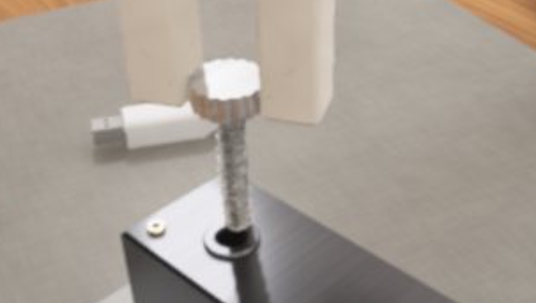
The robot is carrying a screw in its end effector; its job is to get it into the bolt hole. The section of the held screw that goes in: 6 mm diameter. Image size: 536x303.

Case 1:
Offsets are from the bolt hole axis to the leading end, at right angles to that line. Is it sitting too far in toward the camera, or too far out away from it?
Too far out away from it

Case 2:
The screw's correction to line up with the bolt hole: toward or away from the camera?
Toward

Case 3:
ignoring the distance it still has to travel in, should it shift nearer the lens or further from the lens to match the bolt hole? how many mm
nearer the lens, 4.0 mm

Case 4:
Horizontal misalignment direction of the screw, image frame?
right
